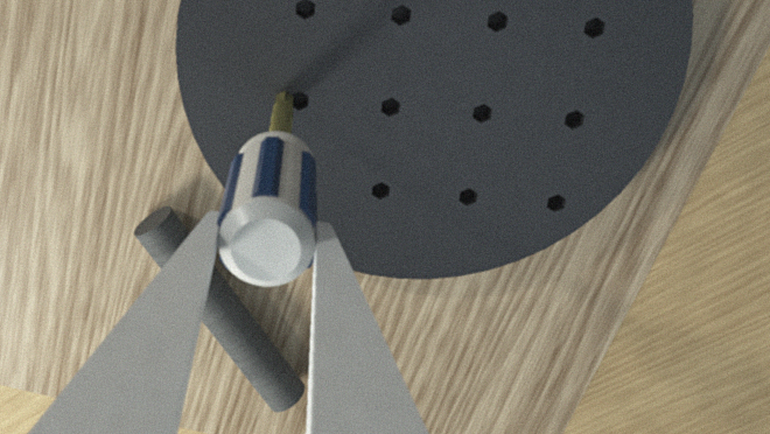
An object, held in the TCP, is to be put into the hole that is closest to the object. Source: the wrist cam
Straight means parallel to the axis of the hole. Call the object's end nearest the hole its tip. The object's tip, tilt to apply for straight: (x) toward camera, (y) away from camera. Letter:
x
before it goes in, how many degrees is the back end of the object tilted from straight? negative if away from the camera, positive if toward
+3°
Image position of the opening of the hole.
(299, 101)
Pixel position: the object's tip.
(284, 100)
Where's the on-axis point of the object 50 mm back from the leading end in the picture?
(277, 156)
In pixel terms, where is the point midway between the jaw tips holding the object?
(269, 223)
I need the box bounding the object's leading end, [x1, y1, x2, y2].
[275, 91, 293, 109]
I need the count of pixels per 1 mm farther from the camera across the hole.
2.9
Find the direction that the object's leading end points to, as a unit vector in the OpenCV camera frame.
[0.04, -0.39, 0.92]
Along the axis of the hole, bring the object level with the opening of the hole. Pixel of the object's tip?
(284, 99)
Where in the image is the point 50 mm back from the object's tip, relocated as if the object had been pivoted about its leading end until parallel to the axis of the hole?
(275, 165)
